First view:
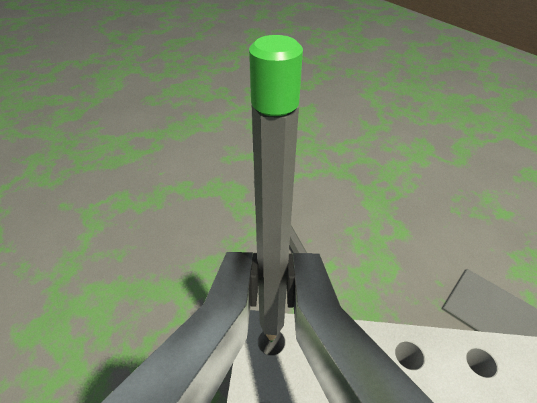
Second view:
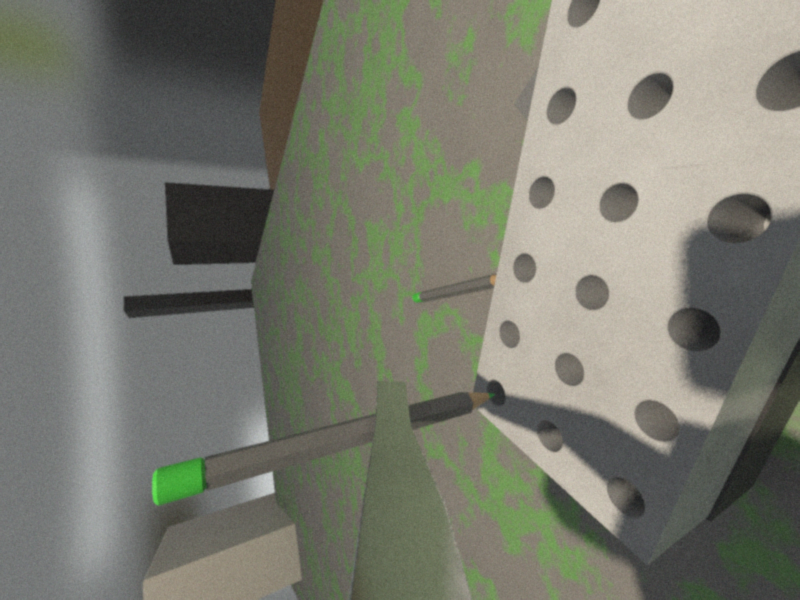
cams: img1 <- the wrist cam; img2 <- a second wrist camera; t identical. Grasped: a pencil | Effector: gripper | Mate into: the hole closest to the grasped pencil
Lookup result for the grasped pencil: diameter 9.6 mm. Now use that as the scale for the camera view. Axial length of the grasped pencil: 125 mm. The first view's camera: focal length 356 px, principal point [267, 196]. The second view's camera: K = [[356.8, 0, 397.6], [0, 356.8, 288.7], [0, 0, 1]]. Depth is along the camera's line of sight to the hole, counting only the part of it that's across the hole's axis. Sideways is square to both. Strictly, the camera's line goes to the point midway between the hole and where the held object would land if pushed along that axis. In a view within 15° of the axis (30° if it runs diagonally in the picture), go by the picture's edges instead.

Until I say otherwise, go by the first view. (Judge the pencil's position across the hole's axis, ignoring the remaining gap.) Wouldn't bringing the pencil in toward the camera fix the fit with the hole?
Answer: No

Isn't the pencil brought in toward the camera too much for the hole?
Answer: Yes
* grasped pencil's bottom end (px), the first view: [271, 341]
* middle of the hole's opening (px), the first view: [271, 341]
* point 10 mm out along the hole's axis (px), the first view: [271, 330]
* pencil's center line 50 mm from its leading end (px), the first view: [272, 276]
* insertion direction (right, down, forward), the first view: [0.00, 0.71, 0.71]
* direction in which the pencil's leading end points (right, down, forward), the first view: [0.00, 0.71, 0.71]
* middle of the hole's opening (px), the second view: [495, 393]
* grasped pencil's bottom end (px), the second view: [493, 394]
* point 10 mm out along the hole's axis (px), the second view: [478, 397]
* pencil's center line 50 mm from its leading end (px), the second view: [394, 421]
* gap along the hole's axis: 1.8 mm
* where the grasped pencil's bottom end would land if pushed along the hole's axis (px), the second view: [496, 393]
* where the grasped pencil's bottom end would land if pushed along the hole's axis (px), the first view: [271, 342]

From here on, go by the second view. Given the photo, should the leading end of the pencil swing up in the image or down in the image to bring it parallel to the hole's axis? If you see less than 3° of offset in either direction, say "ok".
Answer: ok
